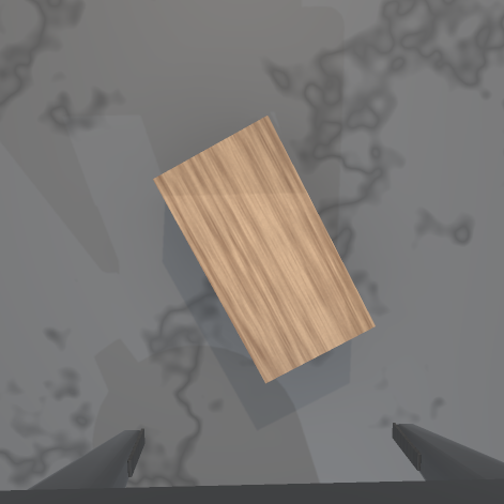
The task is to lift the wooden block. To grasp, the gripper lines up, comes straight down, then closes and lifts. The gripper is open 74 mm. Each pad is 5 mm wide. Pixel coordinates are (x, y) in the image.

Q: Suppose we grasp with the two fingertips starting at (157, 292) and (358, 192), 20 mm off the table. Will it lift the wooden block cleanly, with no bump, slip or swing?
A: Yes
